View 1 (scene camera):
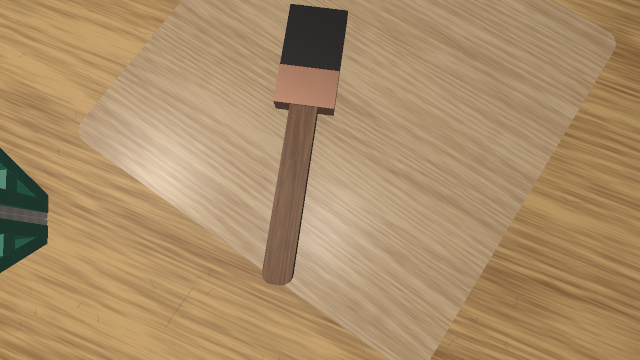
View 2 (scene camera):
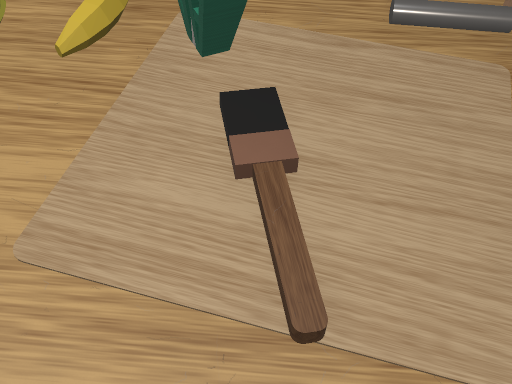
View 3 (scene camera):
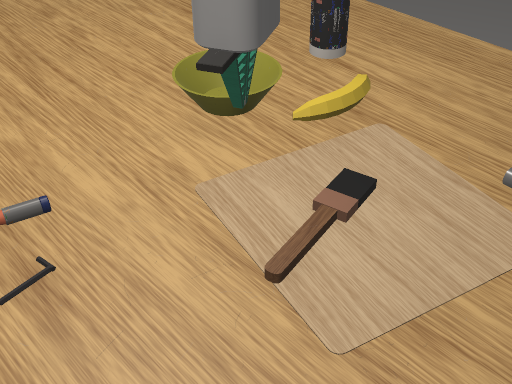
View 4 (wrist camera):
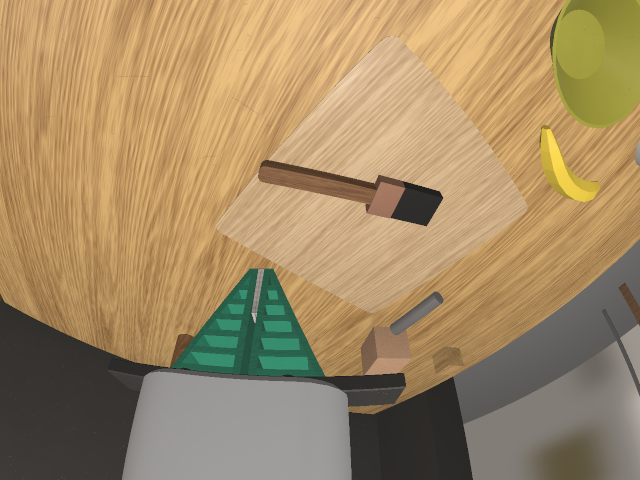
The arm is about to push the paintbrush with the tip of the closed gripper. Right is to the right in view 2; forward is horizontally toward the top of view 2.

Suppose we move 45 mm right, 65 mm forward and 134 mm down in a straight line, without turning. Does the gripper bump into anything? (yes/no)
no
